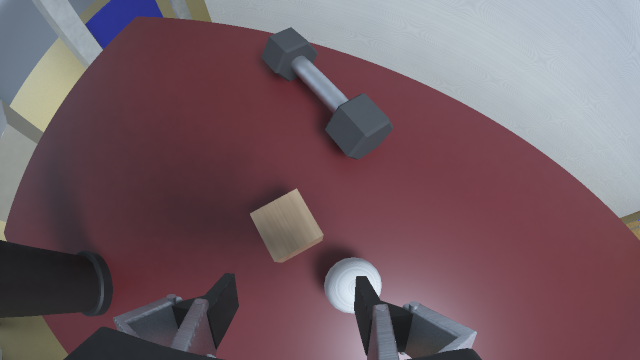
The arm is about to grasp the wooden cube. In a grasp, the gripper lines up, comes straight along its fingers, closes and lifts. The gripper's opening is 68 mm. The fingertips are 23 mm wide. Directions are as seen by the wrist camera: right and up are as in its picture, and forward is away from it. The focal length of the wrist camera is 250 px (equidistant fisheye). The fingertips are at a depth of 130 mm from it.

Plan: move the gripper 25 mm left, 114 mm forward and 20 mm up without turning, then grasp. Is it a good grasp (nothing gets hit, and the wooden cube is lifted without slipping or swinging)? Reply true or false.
false
